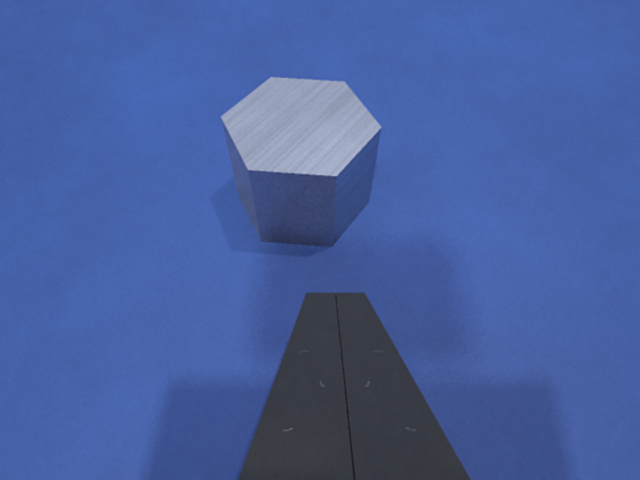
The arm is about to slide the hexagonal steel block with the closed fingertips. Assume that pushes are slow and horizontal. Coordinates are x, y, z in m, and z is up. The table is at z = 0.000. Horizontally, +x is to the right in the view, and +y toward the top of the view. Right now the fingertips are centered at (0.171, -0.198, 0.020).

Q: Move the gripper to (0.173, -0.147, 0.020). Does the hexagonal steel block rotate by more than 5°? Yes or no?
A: Yes

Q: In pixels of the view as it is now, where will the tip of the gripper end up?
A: (339, 155)

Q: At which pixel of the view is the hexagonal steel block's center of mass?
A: (301, 163)
